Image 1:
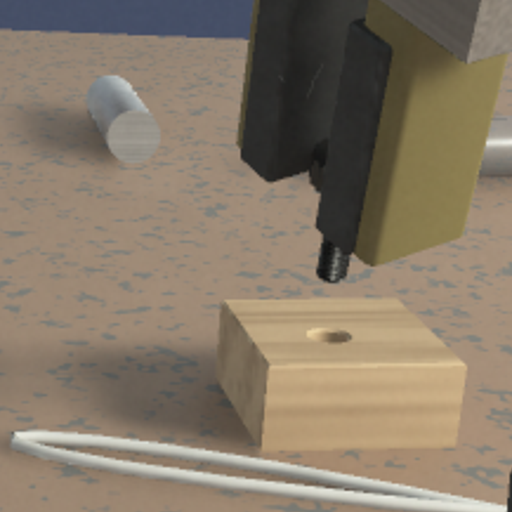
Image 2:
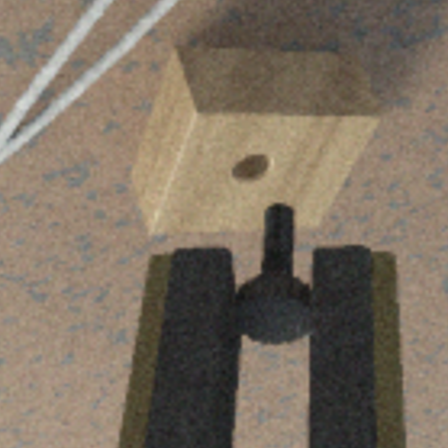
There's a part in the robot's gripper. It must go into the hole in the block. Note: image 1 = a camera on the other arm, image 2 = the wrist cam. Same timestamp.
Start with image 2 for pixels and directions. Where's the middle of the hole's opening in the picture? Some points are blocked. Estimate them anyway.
[253, 168]

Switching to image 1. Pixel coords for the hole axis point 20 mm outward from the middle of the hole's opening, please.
[342, 213]

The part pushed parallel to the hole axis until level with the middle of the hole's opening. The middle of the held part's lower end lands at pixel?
[325, 331]

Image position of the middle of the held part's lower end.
[331, 274]

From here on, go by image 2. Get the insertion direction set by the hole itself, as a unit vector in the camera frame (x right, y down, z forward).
[-0.33, -0.80, 0.50]

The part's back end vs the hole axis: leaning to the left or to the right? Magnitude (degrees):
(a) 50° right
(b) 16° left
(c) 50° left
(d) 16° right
b

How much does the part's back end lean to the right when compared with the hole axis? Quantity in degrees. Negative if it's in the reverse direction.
-16

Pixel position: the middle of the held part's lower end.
[280, 212]

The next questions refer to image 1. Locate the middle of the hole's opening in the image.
[329, 335]

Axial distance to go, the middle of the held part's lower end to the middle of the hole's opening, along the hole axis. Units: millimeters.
10 mm

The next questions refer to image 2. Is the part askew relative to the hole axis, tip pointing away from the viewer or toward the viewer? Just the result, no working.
Away

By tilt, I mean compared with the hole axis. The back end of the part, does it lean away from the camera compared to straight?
No

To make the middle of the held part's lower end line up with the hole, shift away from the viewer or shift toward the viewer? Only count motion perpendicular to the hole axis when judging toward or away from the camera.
Toward

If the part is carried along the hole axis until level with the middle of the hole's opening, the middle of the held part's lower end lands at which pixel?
[263, 167]

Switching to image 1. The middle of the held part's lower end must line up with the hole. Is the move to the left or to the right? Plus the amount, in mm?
1 mm right
